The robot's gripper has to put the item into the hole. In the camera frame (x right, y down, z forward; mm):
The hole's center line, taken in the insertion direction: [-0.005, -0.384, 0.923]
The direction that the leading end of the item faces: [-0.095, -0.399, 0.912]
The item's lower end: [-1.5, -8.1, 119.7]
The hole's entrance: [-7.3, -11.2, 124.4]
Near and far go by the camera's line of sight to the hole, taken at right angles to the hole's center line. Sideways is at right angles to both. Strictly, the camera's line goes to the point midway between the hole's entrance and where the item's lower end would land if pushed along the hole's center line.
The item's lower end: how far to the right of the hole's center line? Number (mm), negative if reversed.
+5.9

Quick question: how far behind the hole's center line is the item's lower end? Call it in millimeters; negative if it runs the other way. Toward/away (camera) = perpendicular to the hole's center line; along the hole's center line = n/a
+0.5

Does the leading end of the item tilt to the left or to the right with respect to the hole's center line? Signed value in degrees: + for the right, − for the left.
-5

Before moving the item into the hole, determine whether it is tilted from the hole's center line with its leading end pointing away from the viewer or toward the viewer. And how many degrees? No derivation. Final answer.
toward, 1°
